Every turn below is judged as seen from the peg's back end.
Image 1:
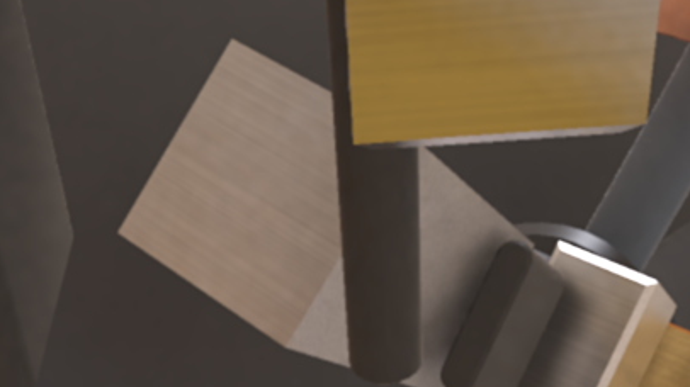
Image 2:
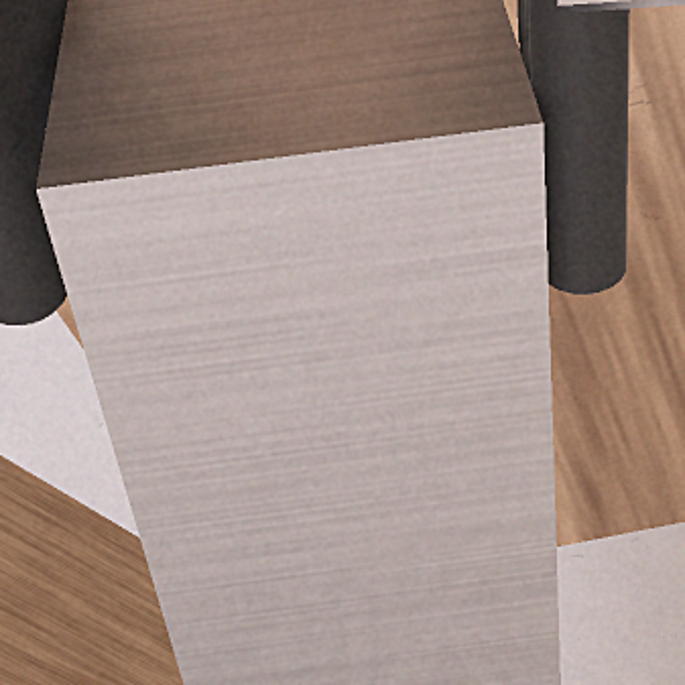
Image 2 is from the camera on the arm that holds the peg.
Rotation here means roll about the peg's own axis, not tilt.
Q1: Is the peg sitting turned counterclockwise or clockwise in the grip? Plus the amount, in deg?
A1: 7 degrees counterclockwise

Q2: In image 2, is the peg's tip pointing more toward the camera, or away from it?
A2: away
